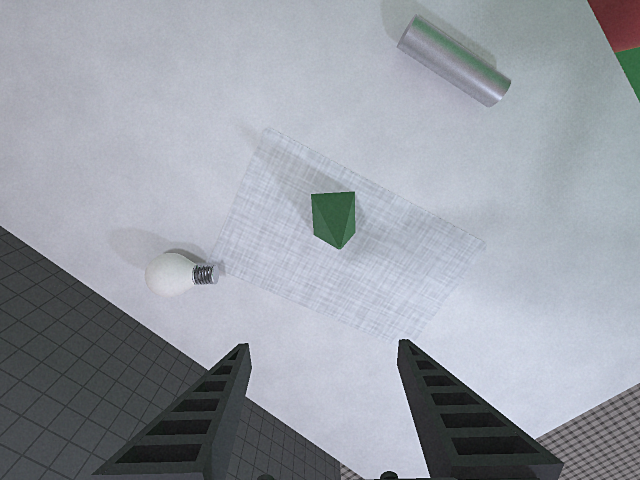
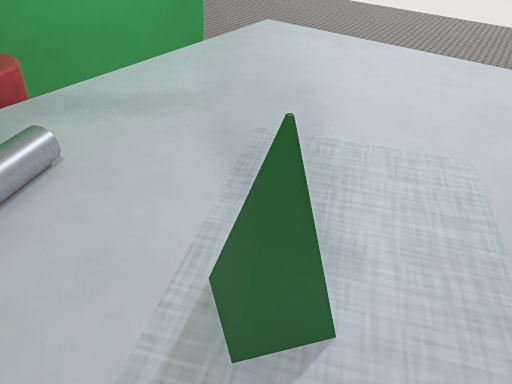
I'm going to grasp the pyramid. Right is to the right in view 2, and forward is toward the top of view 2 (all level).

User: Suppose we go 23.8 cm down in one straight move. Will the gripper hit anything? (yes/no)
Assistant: yes
